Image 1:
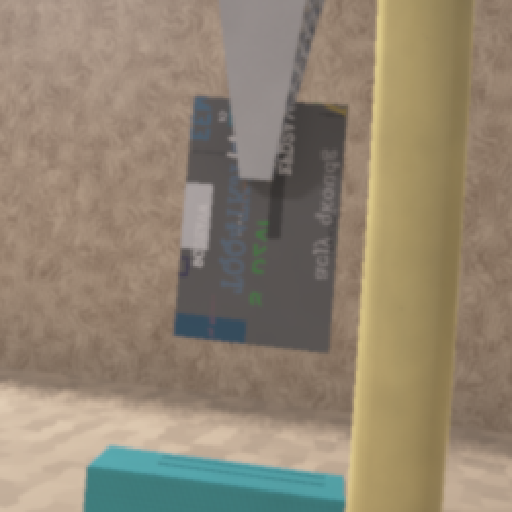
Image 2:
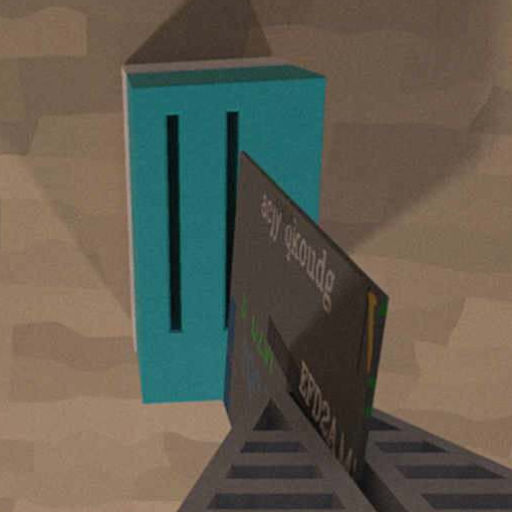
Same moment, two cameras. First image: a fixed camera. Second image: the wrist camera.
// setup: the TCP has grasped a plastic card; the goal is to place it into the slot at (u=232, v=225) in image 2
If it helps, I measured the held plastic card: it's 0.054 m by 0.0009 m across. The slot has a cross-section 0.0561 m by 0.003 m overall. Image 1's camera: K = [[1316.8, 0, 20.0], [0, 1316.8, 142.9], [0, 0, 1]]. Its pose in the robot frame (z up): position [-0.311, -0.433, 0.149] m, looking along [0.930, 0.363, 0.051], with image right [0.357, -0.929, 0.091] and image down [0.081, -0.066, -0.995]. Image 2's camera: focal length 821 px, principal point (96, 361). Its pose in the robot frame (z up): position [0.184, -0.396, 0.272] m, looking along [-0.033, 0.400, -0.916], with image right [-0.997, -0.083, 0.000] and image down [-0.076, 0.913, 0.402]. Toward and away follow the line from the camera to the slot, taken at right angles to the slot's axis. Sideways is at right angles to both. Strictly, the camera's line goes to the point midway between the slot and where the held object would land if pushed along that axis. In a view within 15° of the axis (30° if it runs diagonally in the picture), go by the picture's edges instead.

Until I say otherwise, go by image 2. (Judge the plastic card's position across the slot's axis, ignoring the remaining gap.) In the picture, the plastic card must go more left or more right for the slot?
More right

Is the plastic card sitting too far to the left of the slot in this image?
Yes

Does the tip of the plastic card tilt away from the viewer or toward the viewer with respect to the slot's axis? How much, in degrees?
0.0°

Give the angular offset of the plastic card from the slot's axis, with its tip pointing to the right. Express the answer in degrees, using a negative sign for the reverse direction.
0.0

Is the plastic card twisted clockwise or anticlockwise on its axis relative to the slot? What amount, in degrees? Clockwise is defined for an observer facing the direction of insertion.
3.1° clockwise
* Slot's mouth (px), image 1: (240, 474)
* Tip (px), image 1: (249, 344)
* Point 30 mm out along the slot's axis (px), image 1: (247, 386)
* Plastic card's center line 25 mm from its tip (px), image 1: (255, 273)
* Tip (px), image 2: (233, 284)
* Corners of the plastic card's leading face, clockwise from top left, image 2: (239, 158), (244, 158), (227, 395), (223, 395)
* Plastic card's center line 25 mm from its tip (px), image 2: (254, 328)
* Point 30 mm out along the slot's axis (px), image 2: (252, 259)
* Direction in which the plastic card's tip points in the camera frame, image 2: [0.00, -0.40, 0.92]
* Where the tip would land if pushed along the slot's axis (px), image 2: (207, 229)
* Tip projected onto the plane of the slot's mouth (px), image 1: (239, 470)
